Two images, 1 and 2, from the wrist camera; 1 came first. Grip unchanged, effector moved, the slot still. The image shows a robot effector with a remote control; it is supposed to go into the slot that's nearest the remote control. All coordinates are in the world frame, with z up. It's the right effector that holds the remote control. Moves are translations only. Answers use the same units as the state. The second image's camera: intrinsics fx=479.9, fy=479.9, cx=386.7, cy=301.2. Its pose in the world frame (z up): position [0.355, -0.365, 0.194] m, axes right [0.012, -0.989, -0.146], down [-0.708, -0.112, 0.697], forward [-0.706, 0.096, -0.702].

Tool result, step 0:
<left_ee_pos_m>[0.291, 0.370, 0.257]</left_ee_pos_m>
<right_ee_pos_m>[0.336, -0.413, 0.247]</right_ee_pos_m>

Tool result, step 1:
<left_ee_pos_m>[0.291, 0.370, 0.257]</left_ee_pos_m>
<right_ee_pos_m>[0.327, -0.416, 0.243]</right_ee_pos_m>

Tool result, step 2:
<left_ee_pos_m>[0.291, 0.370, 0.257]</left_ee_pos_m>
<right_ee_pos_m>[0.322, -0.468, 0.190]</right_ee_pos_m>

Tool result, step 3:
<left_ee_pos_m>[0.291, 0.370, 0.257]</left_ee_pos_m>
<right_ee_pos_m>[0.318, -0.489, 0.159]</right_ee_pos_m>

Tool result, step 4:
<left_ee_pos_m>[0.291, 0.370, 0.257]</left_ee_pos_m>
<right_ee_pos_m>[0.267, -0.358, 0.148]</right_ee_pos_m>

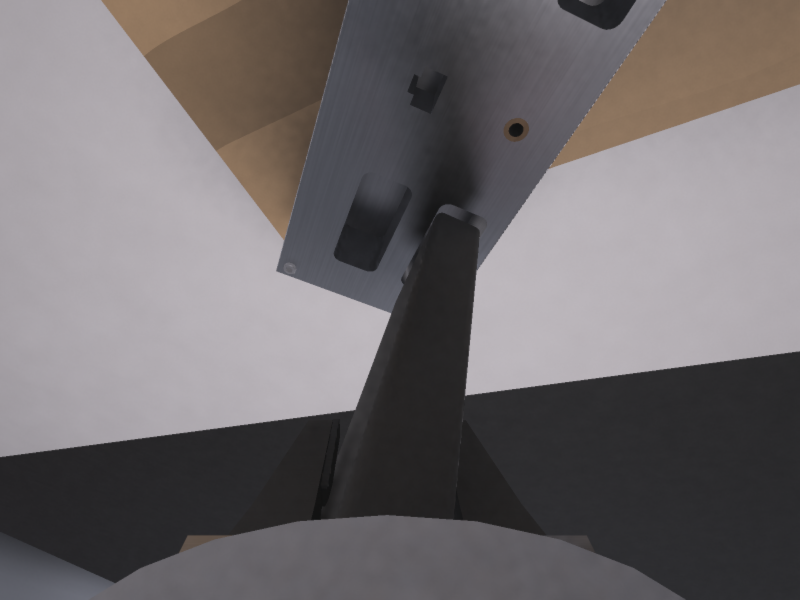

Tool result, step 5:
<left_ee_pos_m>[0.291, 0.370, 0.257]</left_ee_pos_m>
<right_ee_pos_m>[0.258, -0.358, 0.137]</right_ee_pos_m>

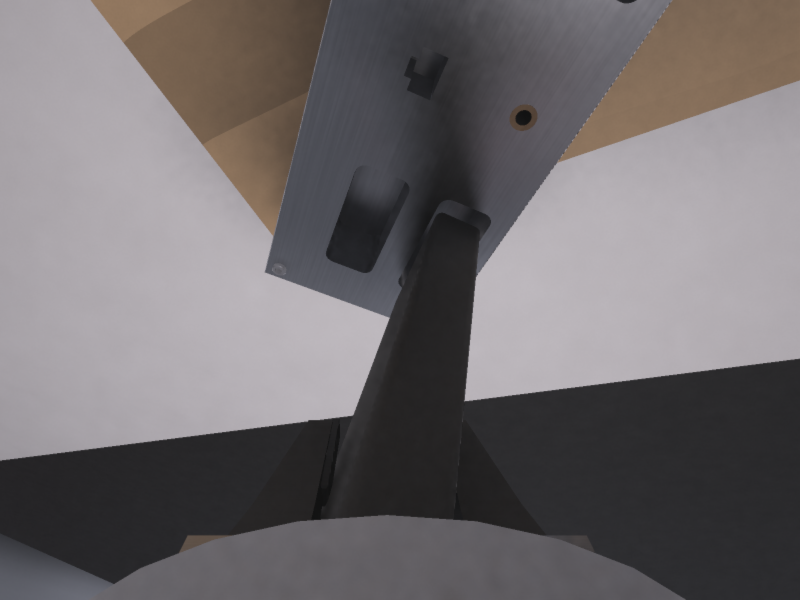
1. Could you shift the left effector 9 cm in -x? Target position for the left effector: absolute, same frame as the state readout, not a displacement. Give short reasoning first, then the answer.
Now at [0.291, 0.370, 0.257]
Move by [-0.090, 0.000, 0.000]
x: 0.291 - 0.090 = 0.201
y: 0.370 + 0.000 = 0.370
z: 0.257 + 0.000 = 0.257
Answer: [0.201, 0.370, 0.257]
